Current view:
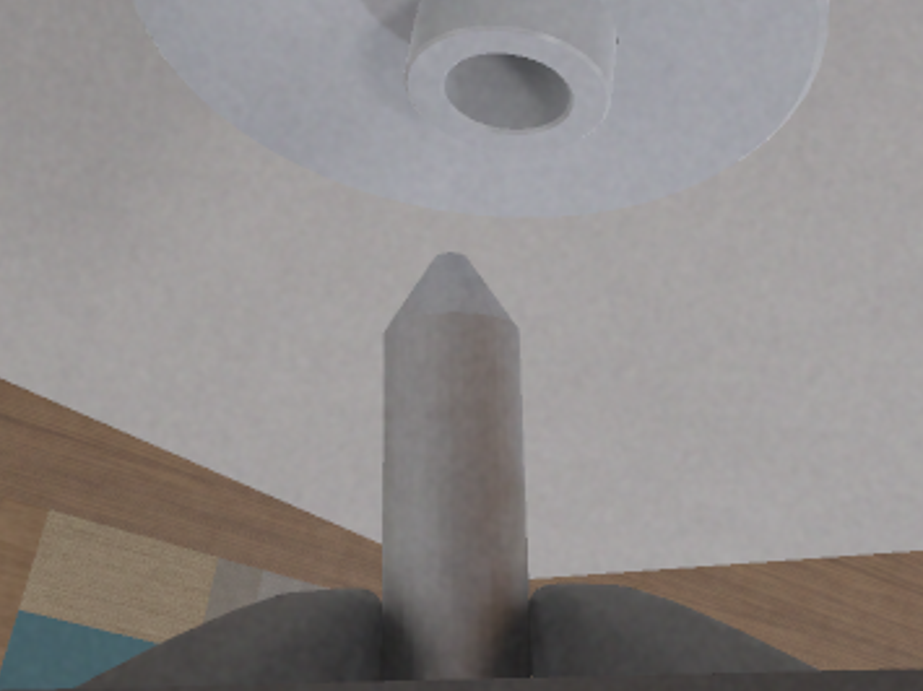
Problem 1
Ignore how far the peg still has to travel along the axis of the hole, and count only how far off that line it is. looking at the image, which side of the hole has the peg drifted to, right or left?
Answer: left
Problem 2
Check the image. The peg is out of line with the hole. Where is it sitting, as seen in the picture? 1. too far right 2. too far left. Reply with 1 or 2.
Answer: 2
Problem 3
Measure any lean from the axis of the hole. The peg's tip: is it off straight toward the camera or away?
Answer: Toward, by 6°.
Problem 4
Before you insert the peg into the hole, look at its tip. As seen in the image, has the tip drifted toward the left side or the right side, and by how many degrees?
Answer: The left side, 9 degrees
